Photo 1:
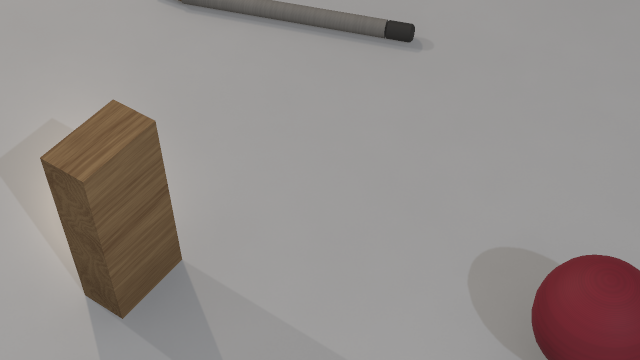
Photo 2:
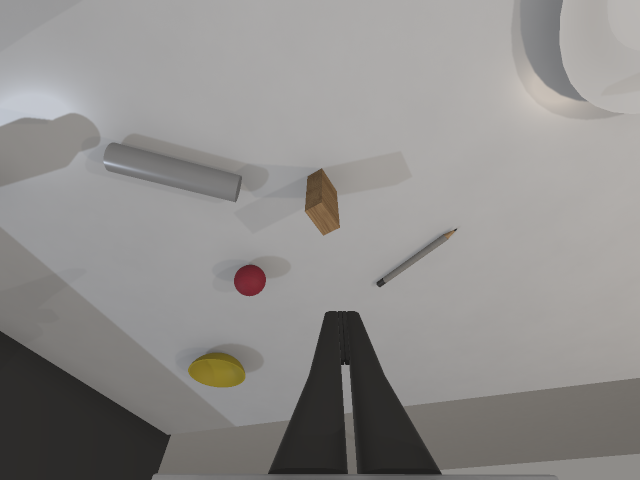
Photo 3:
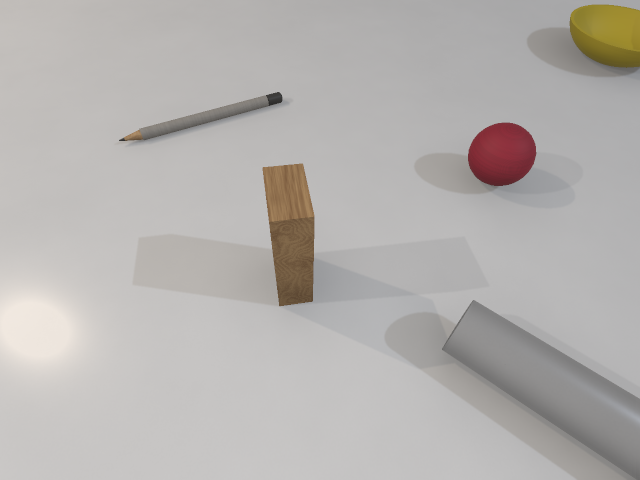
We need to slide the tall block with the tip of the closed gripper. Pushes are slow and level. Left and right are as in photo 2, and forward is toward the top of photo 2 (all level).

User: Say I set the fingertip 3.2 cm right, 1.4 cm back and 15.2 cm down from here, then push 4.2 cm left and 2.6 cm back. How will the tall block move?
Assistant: It starts to tip over.
